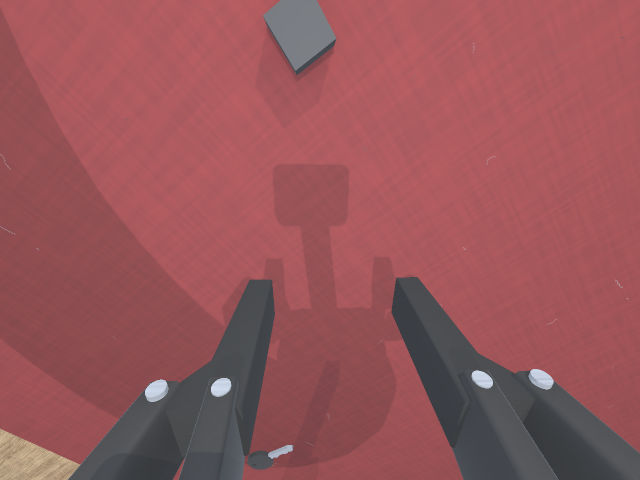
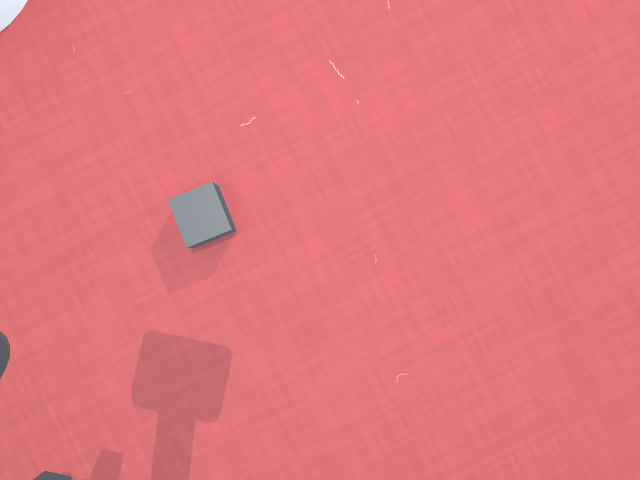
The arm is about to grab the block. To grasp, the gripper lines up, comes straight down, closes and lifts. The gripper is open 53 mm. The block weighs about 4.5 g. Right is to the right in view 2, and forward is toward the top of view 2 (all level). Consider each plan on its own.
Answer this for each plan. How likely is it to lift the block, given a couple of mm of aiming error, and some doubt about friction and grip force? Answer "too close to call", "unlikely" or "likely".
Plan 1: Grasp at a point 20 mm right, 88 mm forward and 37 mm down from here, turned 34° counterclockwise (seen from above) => unlikely
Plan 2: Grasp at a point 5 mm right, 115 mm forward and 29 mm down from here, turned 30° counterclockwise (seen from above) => unlikely
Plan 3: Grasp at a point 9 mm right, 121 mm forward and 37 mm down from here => unlikely
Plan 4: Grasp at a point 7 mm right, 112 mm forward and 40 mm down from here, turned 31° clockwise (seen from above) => likely
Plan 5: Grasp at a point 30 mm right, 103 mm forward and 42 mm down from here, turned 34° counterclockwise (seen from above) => unlikely
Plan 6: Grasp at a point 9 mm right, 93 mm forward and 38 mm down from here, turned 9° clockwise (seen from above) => too close to call
